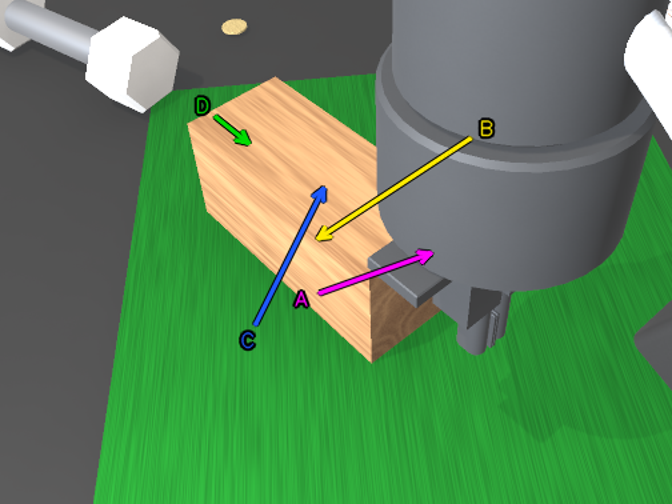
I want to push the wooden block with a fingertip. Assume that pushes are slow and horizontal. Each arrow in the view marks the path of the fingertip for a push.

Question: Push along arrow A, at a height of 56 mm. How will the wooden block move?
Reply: It slides, and turns counterclockwise by about 25° (seen from above).
